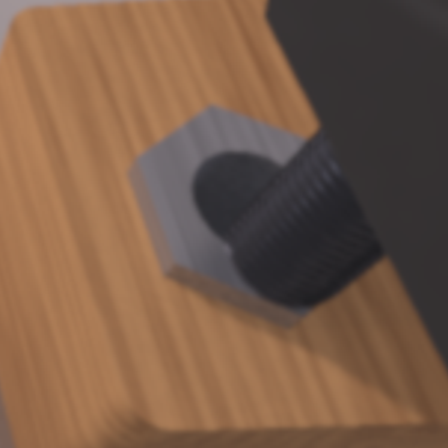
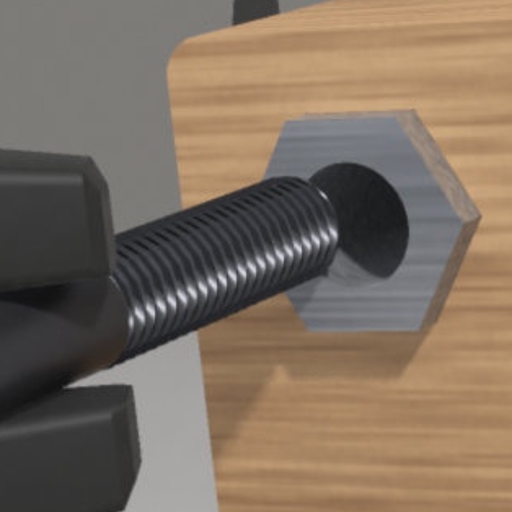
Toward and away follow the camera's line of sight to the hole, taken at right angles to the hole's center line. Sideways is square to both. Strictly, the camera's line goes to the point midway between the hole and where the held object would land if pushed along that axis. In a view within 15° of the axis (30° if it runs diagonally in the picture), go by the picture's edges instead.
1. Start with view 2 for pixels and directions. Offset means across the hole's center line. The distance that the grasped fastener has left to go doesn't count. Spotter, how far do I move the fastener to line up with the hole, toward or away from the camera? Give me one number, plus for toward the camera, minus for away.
+4.4 mm
